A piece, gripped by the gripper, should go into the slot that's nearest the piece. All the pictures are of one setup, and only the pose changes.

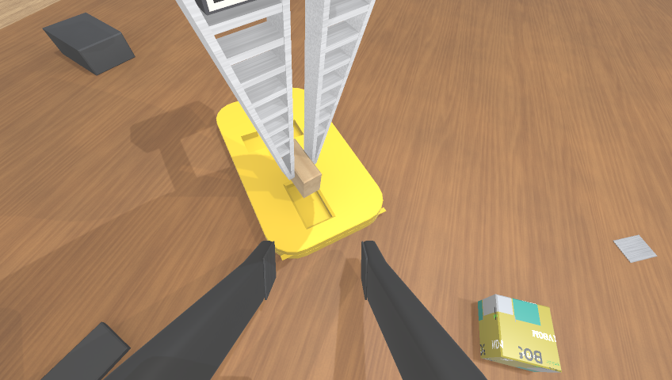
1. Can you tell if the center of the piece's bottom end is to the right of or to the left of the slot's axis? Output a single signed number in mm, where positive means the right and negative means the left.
-4.7
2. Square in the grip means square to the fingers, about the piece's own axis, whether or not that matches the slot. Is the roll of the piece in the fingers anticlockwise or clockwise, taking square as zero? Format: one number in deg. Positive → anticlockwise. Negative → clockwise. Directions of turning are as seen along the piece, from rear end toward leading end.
-5
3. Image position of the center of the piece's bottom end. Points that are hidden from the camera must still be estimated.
[299, 177]
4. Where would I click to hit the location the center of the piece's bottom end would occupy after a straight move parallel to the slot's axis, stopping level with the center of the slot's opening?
[300, 184]
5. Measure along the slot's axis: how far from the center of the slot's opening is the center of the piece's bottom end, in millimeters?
8.5 mm

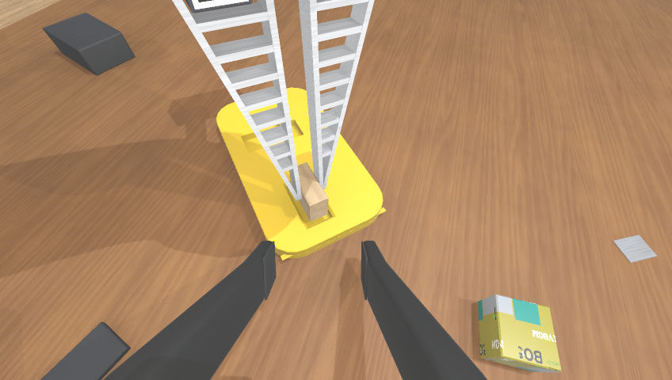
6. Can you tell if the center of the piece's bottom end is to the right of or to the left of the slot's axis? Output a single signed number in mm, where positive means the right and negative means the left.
0.4
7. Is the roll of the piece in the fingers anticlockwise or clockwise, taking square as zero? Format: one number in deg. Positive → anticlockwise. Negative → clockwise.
0
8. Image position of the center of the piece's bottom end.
[309, 200]
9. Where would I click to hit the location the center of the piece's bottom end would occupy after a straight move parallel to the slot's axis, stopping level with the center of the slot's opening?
[309, 200]
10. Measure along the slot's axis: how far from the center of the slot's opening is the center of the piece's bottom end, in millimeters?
0.2 mm

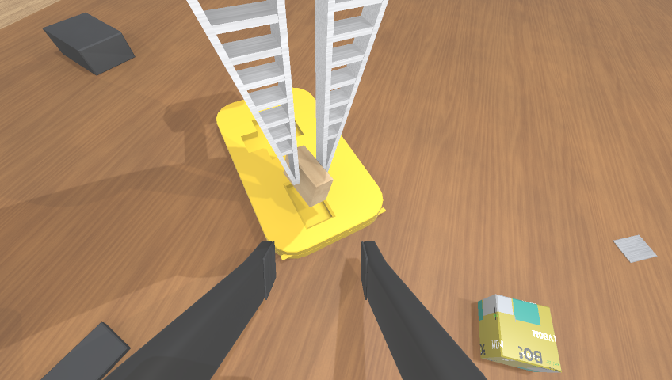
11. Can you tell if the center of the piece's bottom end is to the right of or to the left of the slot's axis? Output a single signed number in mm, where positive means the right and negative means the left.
-2.2
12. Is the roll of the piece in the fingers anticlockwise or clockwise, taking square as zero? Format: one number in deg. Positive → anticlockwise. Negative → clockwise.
9
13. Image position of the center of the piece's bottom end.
[304, 186]
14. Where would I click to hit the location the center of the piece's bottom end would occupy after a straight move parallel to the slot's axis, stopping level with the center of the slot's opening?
[304, 197]
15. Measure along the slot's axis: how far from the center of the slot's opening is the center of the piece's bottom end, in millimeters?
12.6 mm

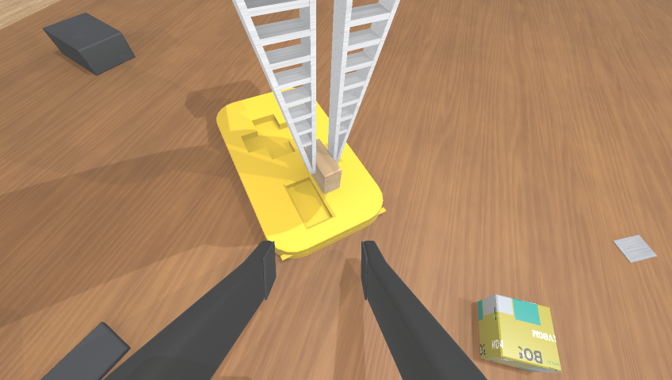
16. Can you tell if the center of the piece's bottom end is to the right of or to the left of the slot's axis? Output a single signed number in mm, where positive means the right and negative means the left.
8.8
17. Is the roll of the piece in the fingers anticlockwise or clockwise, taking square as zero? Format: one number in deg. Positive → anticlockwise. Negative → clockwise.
2
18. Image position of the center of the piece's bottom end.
[321, 175]
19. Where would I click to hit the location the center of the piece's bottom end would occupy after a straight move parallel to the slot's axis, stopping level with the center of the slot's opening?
[321, 176]
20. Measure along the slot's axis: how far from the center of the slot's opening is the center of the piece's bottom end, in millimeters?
0.2 mm

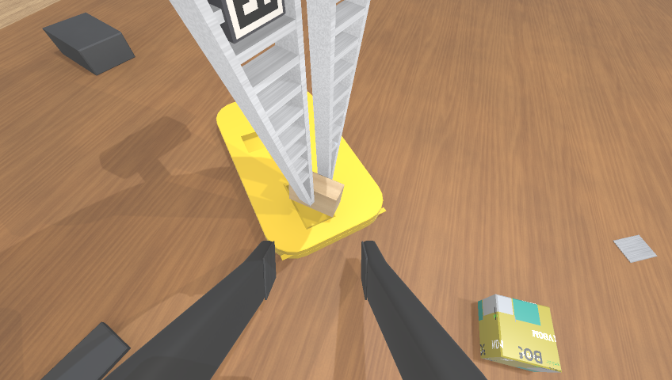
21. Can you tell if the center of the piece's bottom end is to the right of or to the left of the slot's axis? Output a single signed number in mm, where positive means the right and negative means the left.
4.0
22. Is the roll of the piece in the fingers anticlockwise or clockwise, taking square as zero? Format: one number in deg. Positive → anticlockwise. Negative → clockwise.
12
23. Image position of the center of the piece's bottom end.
[314, 201]
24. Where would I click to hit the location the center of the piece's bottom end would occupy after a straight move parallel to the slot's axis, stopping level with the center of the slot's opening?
[314, 206]
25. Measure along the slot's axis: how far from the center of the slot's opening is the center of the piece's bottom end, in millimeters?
6.0 mm

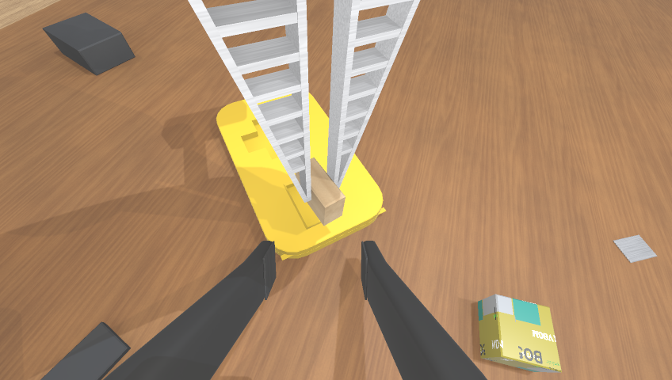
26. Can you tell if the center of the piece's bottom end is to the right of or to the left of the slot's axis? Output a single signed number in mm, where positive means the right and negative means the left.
6.1
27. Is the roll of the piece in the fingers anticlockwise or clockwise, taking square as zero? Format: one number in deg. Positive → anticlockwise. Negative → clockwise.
6
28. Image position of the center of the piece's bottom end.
[318, 201]
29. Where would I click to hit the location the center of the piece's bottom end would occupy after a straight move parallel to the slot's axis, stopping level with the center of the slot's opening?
[318, 218]
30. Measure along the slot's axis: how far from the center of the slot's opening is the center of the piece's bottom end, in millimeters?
20.2 mm

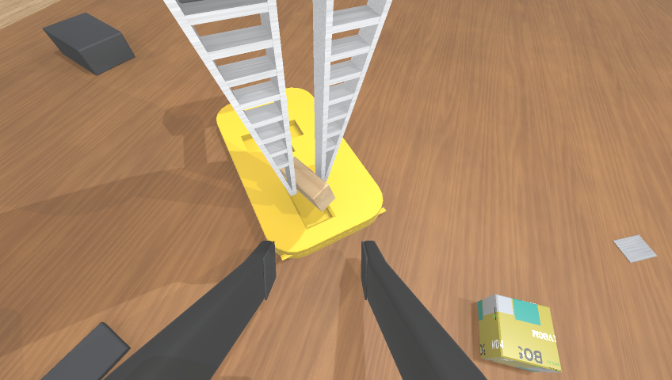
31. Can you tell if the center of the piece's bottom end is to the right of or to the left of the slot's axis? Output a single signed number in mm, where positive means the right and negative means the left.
3.2
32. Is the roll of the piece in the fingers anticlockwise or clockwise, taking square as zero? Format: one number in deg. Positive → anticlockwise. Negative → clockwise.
17
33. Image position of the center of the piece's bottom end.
[313, 191]
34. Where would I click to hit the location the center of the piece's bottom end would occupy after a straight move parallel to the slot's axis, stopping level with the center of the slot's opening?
[313, 197]
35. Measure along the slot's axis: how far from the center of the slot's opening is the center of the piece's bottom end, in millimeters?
7.5 mm

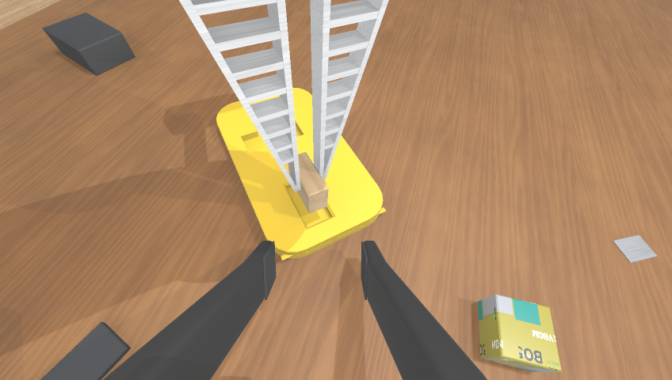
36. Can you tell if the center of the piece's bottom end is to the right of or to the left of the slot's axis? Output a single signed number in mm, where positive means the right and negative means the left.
0.0
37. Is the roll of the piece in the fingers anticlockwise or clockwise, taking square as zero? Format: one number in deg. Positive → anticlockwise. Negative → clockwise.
0
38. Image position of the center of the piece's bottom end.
[308, 192]
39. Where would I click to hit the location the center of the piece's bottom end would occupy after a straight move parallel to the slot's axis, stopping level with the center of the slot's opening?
[308, 199]
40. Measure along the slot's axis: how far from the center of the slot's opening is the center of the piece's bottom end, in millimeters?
8.8 mm
